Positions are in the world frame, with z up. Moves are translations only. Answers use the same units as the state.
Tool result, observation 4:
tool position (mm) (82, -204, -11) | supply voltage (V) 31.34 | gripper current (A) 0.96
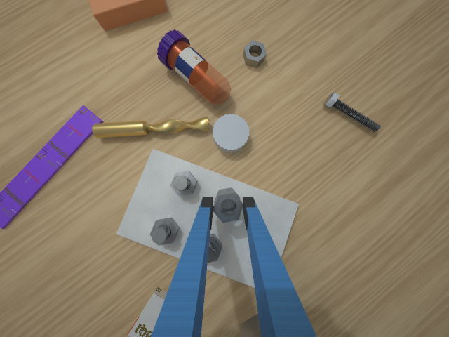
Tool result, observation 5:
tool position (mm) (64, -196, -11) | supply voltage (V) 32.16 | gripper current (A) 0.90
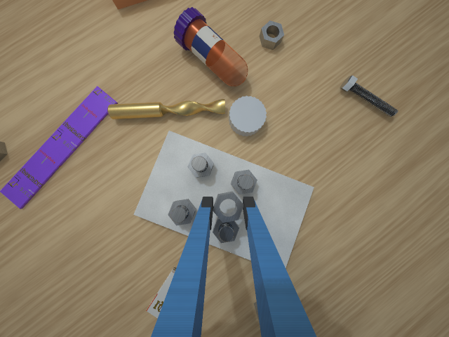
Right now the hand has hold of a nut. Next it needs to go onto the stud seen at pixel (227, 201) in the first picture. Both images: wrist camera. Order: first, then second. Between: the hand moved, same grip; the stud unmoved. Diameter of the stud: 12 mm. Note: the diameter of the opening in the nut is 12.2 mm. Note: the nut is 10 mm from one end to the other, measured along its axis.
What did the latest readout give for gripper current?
0.90 A
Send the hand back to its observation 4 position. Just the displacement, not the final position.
(18, -8, 0)
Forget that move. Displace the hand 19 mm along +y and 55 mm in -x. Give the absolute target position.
(9, -177, -11)
